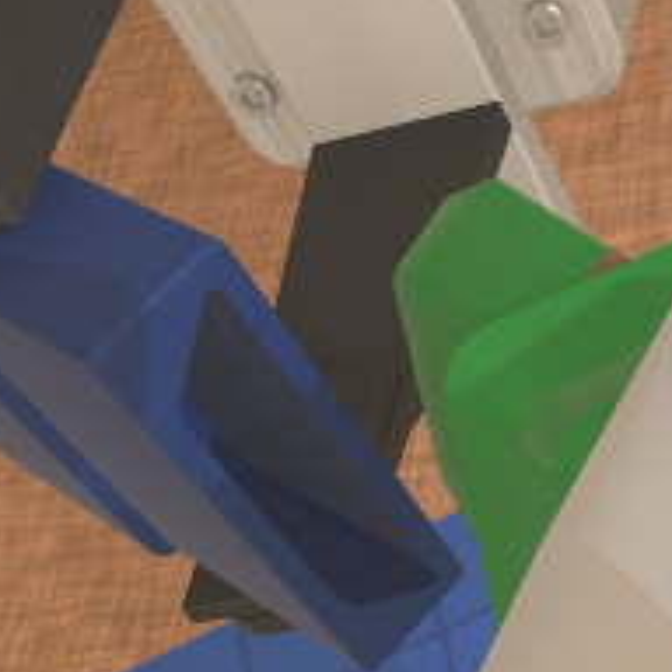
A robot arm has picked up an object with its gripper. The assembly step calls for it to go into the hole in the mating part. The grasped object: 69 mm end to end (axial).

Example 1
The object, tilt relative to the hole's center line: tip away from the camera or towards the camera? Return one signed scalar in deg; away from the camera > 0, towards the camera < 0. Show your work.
Tip at (453, 370)
10 mm back along its center line: (532, 432)
If it were straight, that would be at (547, 414)
The difference has a component of 4.3 px towards the camera
At about 10.72 px/mm, that's 4.3 / 10.72 = 0.4 mm
Its back end leans asin(0.4 / 10) = 2° that way, so its tip points away from the camera
Answer: 2
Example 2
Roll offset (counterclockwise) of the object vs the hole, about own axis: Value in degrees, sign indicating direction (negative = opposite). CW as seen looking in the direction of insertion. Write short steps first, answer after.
Across its tip, its midline runs from (418, 386) to (487, 355)
Matched to the hole, that would run from (422, 396) to (483, 345)
So it's rolled about 18° clockwise
Answer: -18
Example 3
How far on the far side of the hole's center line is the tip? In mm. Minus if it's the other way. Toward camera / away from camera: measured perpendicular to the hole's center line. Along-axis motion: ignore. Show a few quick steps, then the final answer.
Tip at (453, 370), hole at (305, 483)
Gap along the axis ≈ 3.3 mm
Pushed straight in, it lands at (423, 356)
Its miss has a component of 50.5 px away from the camera
Scale that way ≈ 11.4 px/mm
Offset = 50.5 / 11.4 = 4.4 mm
Answer: 4.4
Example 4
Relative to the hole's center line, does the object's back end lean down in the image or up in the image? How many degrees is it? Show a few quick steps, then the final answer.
Tip at (453, 370)
10 mm back along its center line: (532, 432)
If it were straight, that would be at (547, 414)
The difference has a component of 22.1 px down in the image
At about 14.97 px/mm, that's 22.1 / 14.97 = 1.5 mm
Its back end leans asin(1.5 / 10) = 9° that way, so its tip points up in the image
Answer: 9° down
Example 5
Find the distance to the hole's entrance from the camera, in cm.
11.4 cm
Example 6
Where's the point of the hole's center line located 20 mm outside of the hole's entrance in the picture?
(491, 589)
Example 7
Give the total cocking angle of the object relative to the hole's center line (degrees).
9
